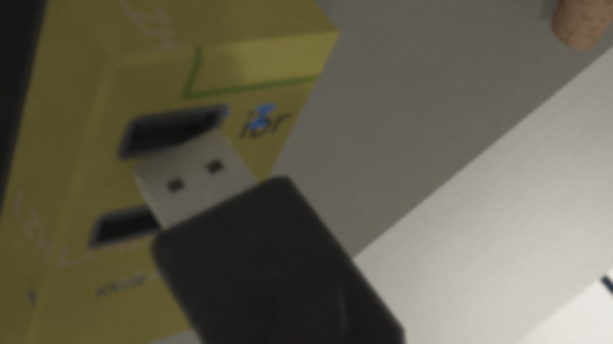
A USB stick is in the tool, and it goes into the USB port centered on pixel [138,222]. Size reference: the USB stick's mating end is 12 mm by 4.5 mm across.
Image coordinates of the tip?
(178, 158)
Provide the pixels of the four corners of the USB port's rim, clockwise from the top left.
(102, 218), (182, 201), (172, 225), (94, 244)
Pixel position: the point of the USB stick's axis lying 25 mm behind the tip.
(275, 300)
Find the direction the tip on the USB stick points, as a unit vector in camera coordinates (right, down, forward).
[-0.50, -0.72, 0.48]
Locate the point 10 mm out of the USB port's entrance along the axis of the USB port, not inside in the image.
(174, 277)
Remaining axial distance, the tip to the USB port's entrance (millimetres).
2 mm
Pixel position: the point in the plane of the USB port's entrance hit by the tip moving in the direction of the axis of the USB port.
(168, 144)
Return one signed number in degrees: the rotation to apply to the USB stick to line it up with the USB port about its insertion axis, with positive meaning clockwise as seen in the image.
26
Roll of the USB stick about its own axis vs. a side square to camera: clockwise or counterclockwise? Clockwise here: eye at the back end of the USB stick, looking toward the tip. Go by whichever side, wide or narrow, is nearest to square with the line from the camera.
clockwise
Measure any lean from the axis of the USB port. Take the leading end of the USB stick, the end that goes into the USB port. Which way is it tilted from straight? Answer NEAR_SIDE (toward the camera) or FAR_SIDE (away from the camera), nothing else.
FAR_SIDE
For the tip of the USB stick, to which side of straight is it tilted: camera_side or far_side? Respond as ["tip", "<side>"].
["tip", "far_side"]
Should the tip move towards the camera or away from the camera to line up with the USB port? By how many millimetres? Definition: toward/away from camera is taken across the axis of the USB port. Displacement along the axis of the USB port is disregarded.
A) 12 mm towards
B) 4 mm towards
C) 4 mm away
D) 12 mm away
D
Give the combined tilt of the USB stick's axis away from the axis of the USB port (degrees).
9 degrees
